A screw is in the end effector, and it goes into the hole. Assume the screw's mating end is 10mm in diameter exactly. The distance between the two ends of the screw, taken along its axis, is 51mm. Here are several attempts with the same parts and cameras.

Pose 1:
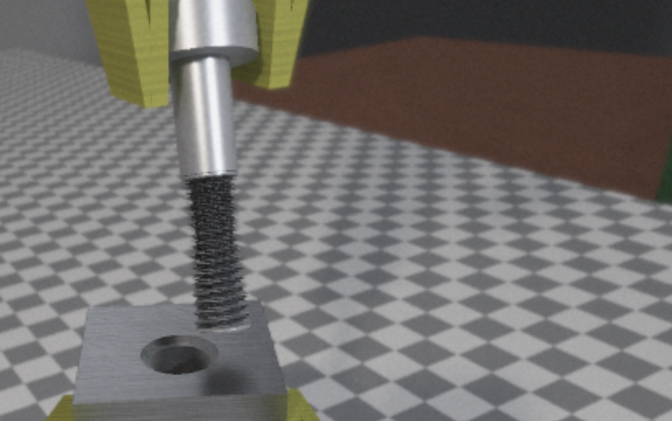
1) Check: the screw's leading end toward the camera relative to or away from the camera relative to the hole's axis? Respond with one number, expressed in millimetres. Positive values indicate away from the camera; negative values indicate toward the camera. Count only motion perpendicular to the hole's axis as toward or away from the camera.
-1.6
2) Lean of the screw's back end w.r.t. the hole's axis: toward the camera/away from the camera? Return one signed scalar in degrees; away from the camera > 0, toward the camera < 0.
20
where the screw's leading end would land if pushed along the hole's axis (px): (223, 357)

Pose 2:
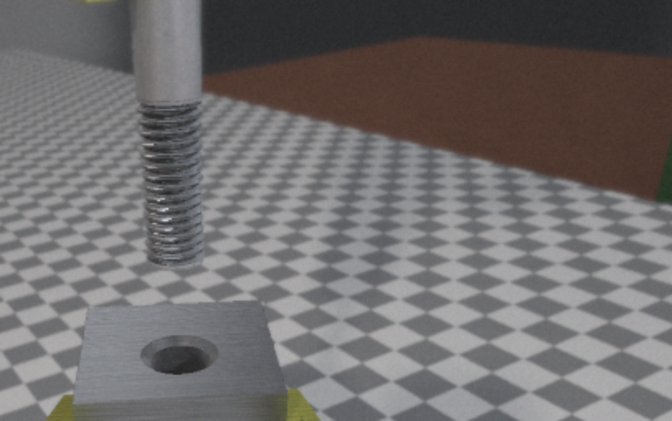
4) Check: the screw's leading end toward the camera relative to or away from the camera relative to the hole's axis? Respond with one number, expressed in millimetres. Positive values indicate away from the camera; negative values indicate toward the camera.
0.1
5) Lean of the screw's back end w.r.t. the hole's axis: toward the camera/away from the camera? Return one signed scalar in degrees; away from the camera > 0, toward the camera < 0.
0
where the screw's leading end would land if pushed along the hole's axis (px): (179, 353)

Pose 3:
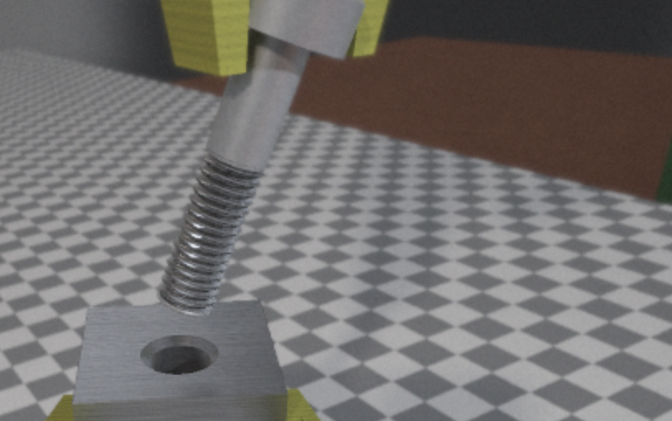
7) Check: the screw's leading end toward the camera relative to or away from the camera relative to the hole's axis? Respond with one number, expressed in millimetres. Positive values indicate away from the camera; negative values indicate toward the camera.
-1.6
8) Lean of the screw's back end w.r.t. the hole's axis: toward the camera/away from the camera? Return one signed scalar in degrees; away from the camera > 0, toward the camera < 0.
0
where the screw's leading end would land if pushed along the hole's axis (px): (185, 357)

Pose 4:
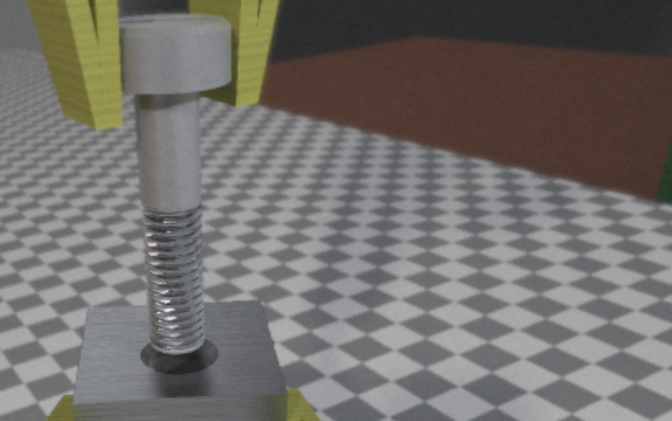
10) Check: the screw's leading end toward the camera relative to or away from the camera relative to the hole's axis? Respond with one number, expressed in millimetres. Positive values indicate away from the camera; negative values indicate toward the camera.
0.3
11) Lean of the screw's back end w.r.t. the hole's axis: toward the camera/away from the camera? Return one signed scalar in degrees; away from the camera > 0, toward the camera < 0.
0
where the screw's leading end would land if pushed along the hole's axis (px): (177, 352)

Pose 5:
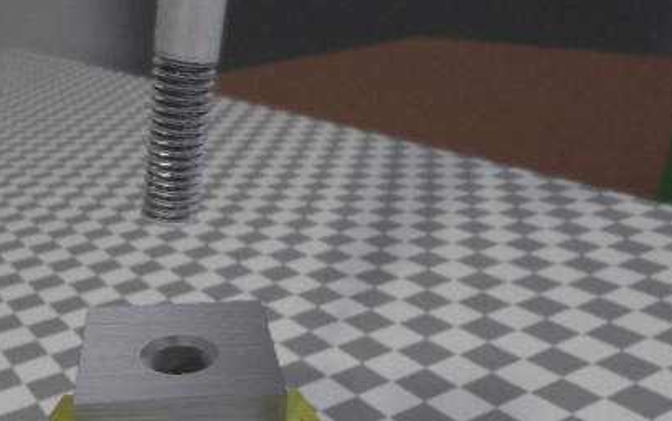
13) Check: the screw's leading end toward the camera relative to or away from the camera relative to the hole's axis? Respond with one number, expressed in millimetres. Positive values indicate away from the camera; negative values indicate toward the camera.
5.8
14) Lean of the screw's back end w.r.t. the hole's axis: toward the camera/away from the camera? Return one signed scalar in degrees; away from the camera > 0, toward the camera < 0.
-2
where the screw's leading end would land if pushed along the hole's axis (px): (173, 338)

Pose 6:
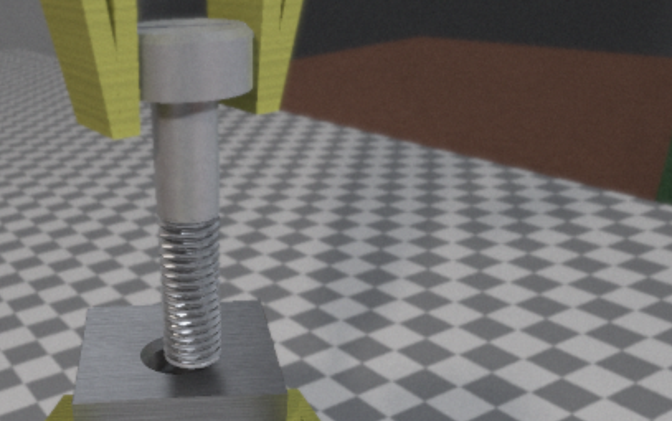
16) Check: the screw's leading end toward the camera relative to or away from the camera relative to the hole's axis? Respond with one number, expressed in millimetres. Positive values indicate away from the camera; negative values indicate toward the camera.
-4.1
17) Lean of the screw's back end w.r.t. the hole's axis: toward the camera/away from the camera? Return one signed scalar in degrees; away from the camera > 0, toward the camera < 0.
0
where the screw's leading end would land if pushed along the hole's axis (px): (192, 365)

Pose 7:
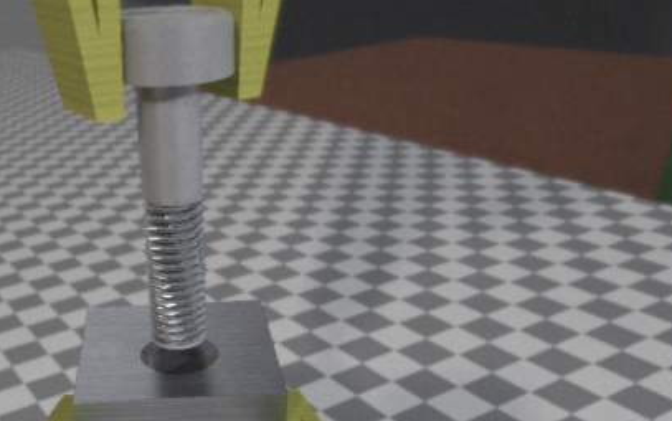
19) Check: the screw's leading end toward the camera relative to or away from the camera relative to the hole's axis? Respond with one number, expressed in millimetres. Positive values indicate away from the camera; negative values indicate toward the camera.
0.0
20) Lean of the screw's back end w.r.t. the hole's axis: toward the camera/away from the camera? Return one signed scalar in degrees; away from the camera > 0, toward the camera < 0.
0
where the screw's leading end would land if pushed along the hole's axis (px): (179, 353)

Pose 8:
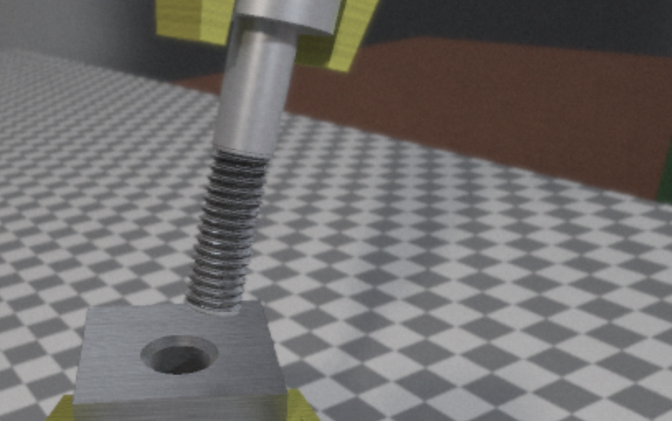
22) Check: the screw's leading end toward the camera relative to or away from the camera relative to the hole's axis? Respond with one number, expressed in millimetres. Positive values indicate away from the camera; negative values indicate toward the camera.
-2.8
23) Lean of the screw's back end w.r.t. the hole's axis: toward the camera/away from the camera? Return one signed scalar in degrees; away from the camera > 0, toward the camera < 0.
9
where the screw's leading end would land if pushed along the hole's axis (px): (212, 360)
